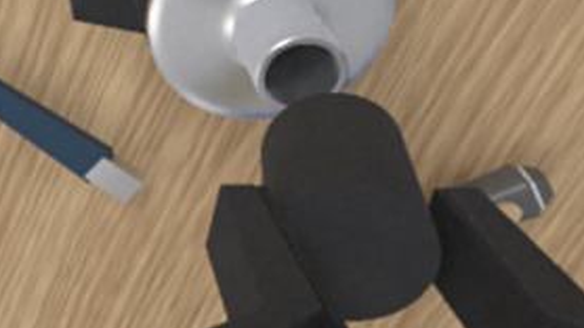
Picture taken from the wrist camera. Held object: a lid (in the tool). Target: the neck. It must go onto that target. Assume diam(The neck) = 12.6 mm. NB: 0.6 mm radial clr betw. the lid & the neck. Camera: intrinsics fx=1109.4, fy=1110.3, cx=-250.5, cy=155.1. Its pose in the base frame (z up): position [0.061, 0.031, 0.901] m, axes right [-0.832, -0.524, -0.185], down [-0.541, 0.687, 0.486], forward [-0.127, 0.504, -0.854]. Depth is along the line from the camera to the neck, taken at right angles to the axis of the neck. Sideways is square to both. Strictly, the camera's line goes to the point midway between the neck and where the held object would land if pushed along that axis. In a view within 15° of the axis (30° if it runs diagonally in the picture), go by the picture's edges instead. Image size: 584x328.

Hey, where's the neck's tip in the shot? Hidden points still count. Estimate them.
(301, 75)

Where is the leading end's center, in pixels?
(330, 151)

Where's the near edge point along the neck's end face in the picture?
(283, 42)

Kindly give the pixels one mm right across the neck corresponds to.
7.5

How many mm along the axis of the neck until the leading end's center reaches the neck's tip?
24 mm

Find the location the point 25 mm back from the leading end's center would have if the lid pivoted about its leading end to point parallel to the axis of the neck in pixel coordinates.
(389, 260)

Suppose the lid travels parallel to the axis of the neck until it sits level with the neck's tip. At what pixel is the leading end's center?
(289, 74)

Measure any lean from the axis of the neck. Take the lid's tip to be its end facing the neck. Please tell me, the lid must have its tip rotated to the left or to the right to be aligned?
To the left.

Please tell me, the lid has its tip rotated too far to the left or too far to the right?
Too far to the right.

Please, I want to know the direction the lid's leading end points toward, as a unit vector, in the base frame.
[-0.21, -0.03, -0.98]

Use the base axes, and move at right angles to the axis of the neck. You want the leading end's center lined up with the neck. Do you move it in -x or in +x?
-x

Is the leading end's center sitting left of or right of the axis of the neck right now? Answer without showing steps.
Left

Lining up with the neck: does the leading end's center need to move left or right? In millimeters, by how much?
Right, 1 mm

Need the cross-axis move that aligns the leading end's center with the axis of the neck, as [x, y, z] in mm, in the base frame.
[-1.5, -1.0, 0.0]

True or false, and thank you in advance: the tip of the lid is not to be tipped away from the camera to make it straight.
True

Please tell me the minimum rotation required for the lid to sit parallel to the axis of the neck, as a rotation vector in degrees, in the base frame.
[2, -12, 0]
